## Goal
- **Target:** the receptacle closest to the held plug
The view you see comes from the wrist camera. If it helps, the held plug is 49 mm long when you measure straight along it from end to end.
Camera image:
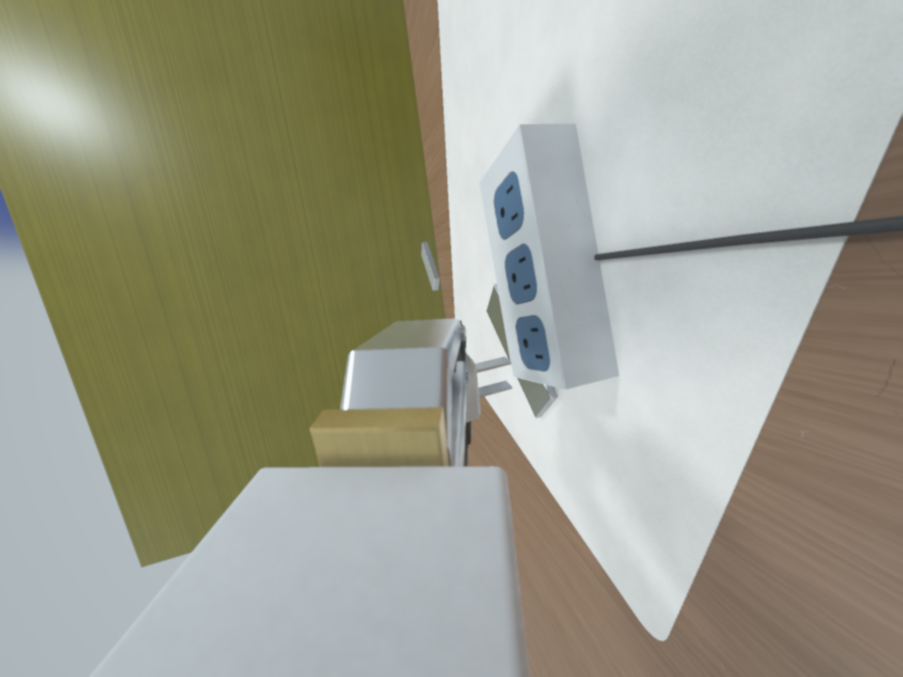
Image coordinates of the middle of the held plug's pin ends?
[504, 367]

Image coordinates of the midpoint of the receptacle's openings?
[531, 343]

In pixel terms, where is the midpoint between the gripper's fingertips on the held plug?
[447, 375]

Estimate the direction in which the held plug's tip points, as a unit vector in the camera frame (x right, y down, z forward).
[0.95, -0.20, 0.24]

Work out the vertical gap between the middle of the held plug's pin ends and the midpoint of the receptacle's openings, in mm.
15.0

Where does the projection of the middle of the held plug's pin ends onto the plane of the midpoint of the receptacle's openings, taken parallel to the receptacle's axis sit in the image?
[532, 361]

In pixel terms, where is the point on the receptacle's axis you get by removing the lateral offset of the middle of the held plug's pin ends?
[502, 349]

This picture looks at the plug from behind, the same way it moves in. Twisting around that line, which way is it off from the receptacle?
Clockwise.

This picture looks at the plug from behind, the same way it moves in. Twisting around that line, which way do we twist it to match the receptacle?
Counterclockwise.

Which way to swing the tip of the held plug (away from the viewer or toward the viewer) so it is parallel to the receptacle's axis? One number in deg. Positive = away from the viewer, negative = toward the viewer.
+1

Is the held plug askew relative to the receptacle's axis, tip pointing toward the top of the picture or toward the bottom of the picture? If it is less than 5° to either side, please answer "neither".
neither

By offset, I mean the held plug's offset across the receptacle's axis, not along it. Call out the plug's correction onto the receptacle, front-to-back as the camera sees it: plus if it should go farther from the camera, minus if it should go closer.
-3.4 mm

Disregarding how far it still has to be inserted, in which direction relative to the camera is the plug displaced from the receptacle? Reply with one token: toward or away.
away

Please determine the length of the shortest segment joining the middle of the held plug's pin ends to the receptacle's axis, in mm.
9.3
